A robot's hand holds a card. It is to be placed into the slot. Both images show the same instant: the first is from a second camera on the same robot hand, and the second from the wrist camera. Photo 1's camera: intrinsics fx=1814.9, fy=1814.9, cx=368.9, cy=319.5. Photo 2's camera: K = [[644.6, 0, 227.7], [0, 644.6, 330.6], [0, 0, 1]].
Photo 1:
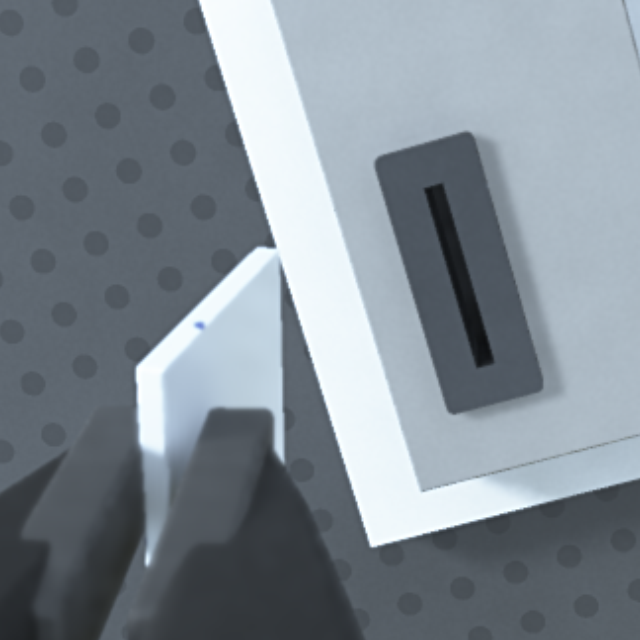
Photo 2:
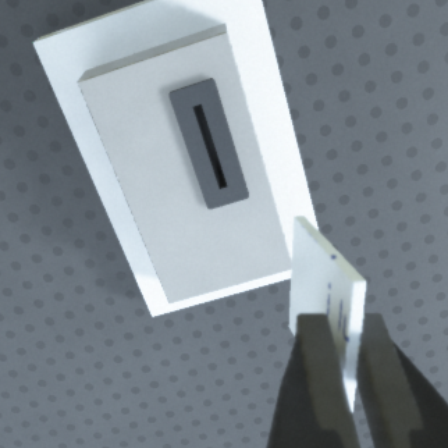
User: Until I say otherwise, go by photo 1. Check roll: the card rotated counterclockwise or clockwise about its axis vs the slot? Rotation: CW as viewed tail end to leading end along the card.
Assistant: Clockwise

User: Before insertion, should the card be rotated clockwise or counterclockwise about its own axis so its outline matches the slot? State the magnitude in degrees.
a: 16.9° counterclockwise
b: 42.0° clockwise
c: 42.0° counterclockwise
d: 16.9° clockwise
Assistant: a

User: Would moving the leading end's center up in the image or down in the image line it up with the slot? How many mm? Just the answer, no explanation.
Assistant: 5.6 mm down

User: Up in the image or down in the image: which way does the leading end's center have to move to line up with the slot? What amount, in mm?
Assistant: 5.6 mm down

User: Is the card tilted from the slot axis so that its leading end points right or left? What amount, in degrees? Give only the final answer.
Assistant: 9.4° right

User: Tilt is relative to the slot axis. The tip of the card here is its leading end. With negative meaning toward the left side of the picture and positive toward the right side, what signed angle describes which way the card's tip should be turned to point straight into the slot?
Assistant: -9.4°

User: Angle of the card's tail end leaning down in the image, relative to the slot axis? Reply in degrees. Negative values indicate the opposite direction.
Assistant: 4.4
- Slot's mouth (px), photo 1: (459, 276)
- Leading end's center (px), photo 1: (271, 372)
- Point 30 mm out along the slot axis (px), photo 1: (456, 337)
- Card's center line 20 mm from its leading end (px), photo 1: (205, 456)
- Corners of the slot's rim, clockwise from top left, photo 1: (423, 188), (442, 182), (495, 363), (476, 368)
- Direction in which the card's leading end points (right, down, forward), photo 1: [0.22, -0.32, 0.92]
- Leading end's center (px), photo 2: (295, 273)
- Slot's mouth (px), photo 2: (210, 148)
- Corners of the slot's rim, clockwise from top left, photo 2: (192, 106), (201, 103), (227, 186), (219, 189)
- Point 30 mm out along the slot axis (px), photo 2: (211, 186)
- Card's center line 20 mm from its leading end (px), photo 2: (328, 317)
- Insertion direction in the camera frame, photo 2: [-0.03, -0.54, 0.84]
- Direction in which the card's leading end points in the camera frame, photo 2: [-0.19, -0.47, 0.86]
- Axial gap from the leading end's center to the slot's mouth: 64.8 mm
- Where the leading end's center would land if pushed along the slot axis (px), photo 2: (269, 166)
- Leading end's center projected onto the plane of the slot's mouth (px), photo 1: (329, 231)

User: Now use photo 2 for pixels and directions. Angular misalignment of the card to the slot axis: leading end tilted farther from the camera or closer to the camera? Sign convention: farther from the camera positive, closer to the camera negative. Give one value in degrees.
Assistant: 3.1

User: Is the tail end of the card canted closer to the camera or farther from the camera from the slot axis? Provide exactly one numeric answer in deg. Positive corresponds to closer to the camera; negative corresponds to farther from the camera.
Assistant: 3.1

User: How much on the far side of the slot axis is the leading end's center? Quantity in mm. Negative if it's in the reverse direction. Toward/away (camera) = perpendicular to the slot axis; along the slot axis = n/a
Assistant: 8.0

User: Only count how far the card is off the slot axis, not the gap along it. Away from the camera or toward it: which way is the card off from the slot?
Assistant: away
